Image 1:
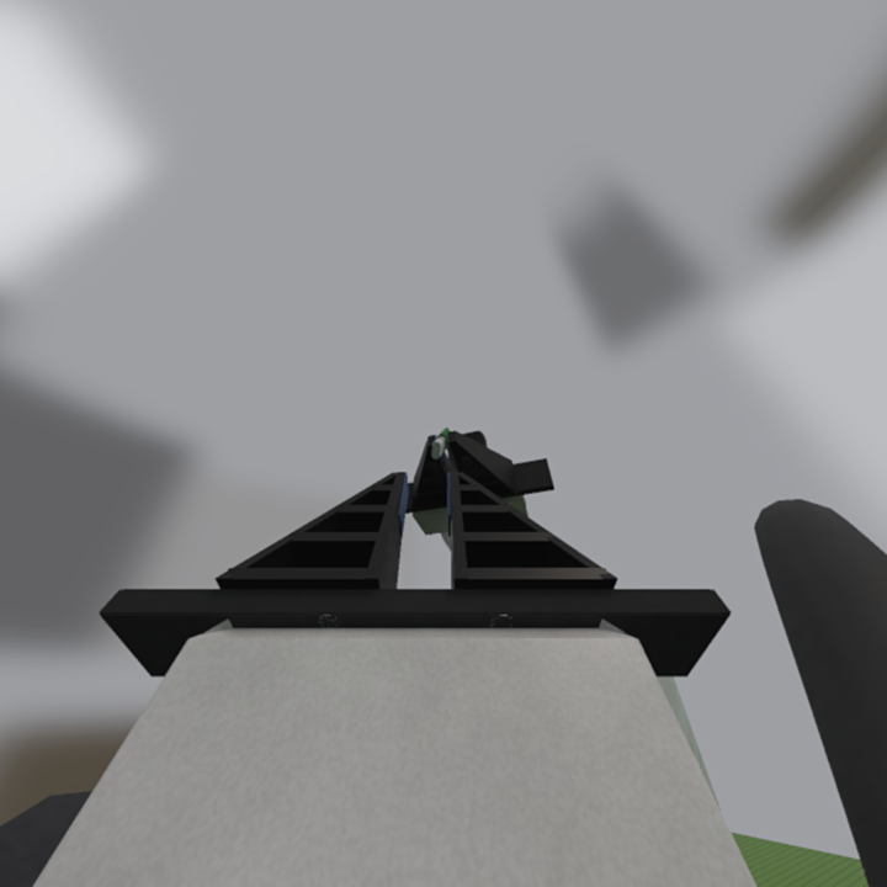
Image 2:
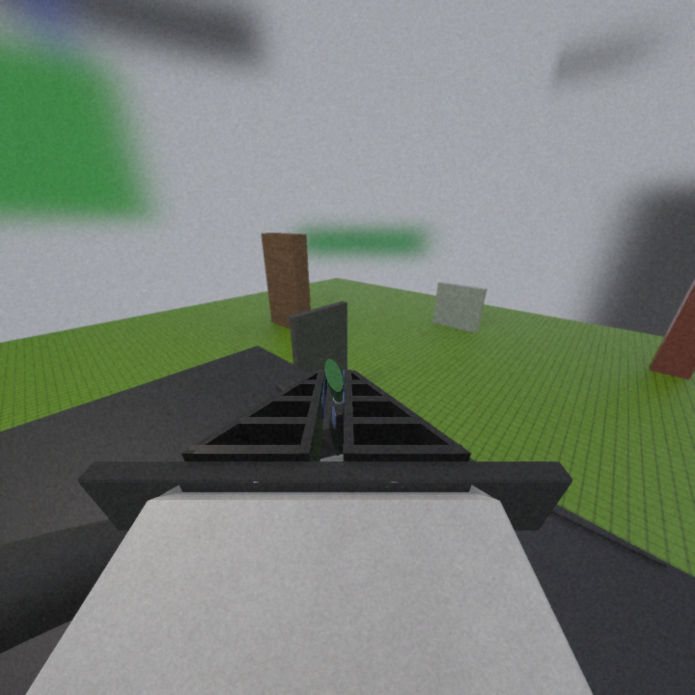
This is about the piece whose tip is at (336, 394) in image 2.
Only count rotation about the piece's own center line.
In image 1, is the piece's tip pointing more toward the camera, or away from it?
toward
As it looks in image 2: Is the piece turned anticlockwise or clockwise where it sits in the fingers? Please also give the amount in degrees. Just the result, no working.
19° anticlockwise
